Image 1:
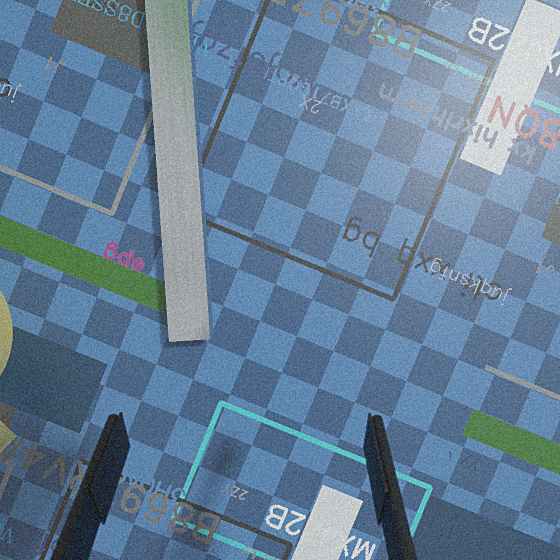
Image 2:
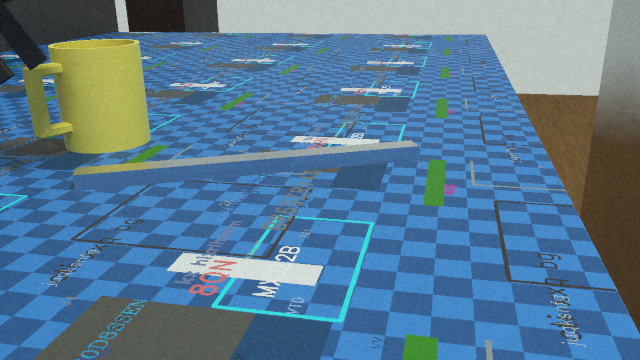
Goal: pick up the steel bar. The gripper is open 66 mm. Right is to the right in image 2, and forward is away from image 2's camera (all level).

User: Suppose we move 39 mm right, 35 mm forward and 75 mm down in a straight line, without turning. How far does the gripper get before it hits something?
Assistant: All the way
